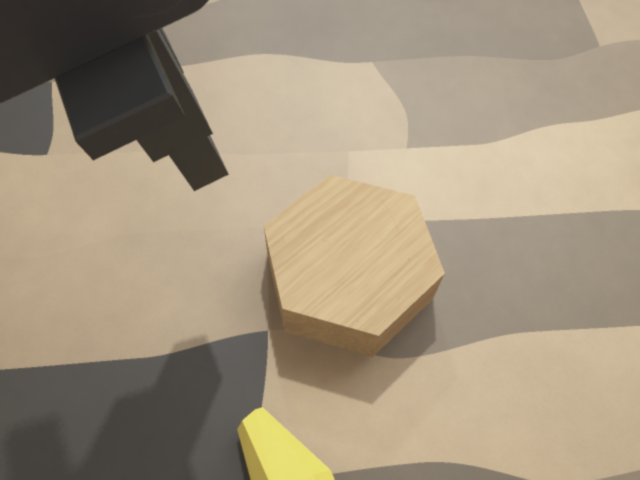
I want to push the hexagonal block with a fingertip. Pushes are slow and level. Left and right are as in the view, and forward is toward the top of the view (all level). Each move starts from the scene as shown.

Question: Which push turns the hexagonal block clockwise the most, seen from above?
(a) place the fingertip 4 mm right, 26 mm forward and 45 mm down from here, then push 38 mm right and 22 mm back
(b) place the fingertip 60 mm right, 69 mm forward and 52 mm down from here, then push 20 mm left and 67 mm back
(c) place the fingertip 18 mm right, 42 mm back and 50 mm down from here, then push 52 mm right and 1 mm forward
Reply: (a)

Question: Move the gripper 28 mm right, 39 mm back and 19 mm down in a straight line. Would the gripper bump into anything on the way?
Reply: No

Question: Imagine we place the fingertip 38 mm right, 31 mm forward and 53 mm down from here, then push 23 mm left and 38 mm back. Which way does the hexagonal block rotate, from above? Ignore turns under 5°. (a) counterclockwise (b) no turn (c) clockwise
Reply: a

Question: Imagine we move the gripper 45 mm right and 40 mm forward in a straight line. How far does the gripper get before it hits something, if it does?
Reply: All the way

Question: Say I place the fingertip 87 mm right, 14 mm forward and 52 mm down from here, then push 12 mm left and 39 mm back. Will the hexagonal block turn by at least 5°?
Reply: Yes

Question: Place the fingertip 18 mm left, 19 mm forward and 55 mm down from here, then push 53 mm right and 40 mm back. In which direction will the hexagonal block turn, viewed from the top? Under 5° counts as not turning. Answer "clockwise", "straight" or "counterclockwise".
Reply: counterclockwise

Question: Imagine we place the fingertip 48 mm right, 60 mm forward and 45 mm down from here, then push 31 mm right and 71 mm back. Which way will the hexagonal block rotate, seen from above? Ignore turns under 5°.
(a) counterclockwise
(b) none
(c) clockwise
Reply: c

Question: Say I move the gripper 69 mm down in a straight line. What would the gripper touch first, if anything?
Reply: The table
